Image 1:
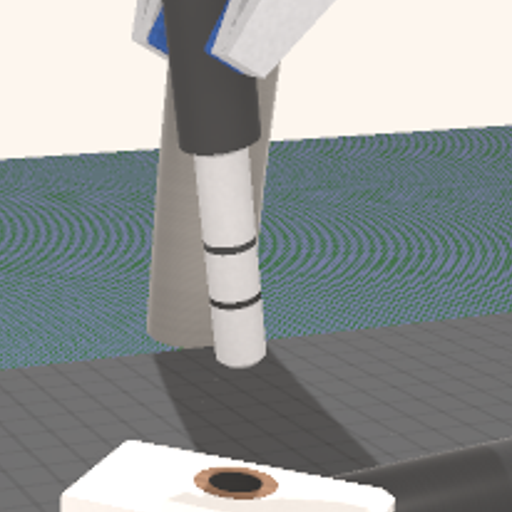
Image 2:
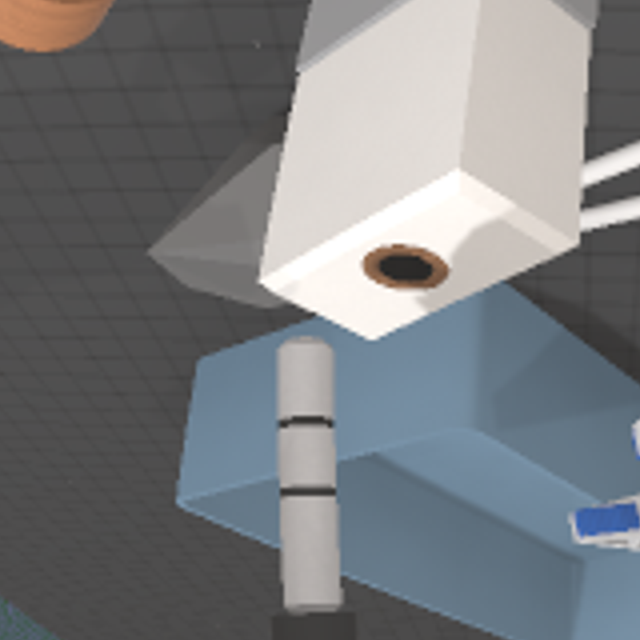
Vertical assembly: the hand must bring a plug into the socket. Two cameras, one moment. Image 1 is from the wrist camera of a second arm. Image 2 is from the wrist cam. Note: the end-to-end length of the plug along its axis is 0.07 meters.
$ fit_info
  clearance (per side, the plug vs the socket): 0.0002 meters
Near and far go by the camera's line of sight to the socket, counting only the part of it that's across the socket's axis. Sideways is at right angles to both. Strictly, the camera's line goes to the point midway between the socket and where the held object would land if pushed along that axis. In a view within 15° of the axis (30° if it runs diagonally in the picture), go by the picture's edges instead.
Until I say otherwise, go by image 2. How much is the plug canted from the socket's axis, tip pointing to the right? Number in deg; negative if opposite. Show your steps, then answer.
Tip at (305, 341)
30 mm back along its center line: (313, 614)
If it were straight, that would be at (275, 603)
The difference has a component of 37.2 px to the right
At about 9.36 px/mm, that's 37.2 / 9.36 = 4.0 mm
Its tail end leans asin(4.0 / 30) = 8° that way, so its tip points to the left
Final answer: -8
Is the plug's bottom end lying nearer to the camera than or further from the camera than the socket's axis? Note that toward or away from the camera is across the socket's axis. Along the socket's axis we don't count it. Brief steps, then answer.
Image 2: tip at (305, 341), socket at (405, 268)
Image 1: tip at (241, 360), socket at (235, 482)
Let g be the gap along the axis, d the offset away from image 2's camera, and s the offset to the right in image 2
s ≈ -10.5 mm
In image 2 it looks 9.3 mm out along the axis: 0.86 g + 0.51 d + 0.02 s = 9.3
In image 1 it looks -0.7 mm across the axis (right is positive): -0.94 d + 0.33 s = -0.7
Solving: g = 12.8 mm, d = -2.9 mm
Final answer: Nearer
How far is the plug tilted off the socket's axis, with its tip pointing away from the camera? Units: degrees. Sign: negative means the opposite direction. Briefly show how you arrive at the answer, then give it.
If it were straight, the plug would be seen about 63° from end-on
It's seen about 76° from end-on
Its tail end leans 76 - 63 = 13° further from the camera, so its tip points nearer to the camera
Final answer: -13
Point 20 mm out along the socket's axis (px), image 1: (249, 331)
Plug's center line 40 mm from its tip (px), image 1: (211, 56)
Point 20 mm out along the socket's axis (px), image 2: (389, 422)
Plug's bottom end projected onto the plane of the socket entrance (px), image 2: (319, 244)
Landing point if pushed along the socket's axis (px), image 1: (233, 450)
